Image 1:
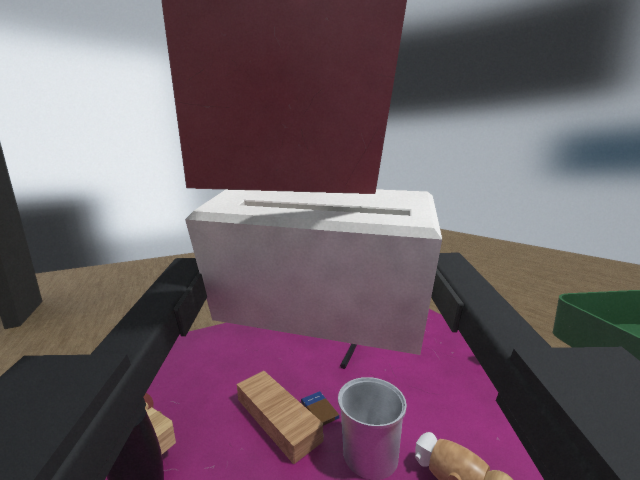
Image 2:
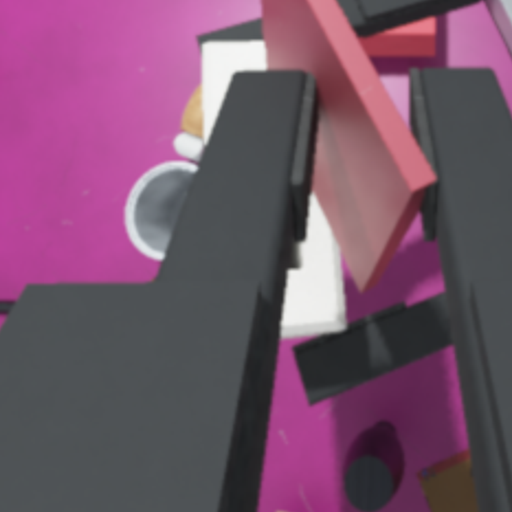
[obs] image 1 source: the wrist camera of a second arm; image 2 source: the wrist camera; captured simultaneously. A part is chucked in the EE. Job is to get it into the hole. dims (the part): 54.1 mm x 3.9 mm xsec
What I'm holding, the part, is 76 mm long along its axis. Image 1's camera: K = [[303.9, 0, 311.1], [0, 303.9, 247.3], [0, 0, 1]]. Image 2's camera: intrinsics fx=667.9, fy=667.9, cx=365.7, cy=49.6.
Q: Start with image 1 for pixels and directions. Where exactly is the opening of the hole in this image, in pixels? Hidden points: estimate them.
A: [319, 207]
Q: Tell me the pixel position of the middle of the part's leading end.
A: [284, 189]
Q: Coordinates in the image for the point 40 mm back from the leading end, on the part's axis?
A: [287, 21]
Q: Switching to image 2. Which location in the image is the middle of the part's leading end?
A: [318, 186]
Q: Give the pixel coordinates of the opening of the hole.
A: [288, 160]
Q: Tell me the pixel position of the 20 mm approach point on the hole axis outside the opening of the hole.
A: [293, 138]
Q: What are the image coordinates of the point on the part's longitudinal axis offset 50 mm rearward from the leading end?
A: [327, 101]
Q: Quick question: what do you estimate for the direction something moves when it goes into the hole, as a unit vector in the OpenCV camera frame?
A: [-0.17, 0.41, 0.90]
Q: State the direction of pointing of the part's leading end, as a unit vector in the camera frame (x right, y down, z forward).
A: [-0.10, 0.49, 0.87]
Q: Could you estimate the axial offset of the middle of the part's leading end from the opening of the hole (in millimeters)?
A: 7.5 mm
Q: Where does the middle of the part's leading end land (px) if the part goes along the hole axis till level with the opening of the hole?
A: [315, 193]
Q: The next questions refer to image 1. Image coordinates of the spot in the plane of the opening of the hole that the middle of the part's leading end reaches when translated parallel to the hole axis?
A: [286, 213]
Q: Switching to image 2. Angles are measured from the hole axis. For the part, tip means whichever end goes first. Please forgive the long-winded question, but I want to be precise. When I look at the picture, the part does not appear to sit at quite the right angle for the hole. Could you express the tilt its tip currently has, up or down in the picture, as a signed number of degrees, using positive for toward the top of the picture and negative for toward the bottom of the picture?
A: -4.8°
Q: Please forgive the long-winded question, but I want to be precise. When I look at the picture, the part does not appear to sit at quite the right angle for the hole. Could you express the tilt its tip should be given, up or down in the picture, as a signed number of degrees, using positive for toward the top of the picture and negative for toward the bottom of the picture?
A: +4.8°
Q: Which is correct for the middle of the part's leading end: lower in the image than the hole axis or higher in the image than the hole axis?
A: lower
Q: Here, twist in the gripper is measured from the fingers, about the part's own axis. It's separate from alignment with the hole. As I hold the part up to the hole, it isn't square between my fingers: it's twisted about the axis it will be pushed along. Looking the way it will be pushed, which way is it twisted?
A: Counterclockwise
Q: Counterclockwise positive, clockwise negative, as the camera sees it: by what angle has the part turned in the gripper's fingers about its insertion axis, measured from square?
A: 26.4°
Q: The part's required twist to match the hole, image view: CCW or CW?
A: CW
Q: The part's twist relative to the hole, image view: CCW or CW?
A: CCW
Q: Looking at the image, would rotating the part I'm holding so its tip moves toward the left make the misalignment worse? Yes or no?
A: No
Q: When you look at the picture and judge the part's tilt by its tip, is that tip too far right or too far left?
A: The tip is too far right.
